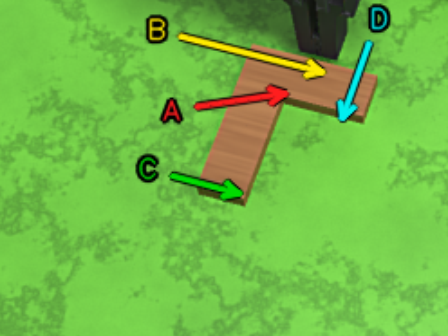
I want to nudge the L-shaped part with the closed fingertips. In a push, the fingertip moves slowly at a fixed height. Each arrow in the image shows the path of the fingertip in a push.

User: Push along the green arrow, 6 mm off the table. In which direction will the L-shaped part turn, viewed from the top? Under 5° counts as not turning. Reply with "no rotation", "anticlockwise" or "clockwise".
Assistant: anticlockwise
